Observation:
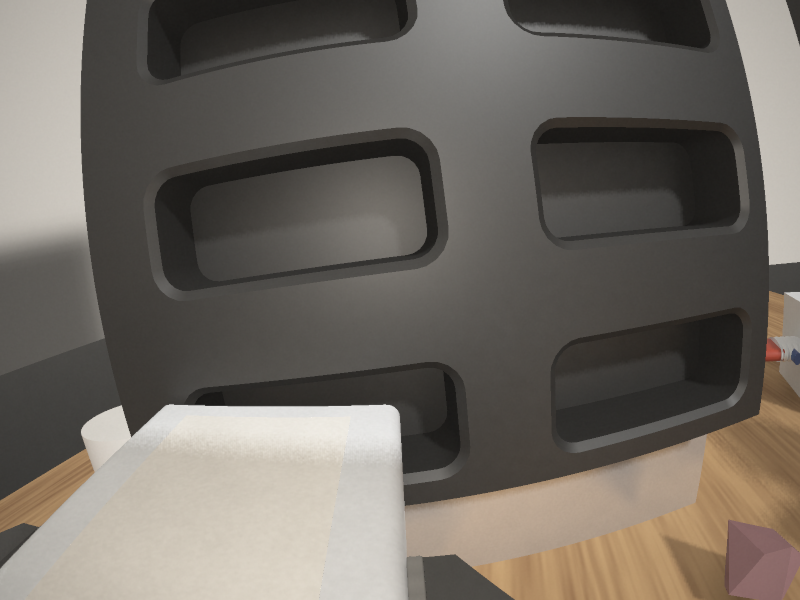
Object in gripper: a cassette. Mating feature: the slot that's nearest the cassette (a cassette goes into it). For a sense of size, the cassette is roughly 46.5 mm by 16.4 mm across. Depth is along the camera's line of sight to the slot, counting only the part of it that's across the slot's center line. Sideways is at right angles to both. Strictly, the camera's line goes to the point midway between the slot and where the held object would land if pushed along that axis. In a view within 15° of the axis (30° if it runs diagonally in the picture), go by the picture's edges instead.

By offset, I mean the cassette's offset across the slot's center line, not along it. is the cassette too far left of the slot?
yes
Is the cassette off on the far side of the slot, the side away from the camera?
Yes
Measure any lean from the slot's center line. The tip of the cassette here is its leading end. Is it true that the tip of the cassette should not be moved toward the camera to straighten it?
Yes
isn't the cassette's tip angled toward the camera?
yes
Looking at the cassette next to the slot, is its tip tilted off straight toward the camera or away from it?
Its tip is tilted off toward the camera.
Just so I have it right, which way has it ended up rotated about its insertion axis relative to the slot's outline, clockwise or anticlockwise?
Clockwise
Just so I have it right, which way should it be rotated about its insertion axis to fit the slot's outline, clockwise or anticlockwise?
Anticlockwise
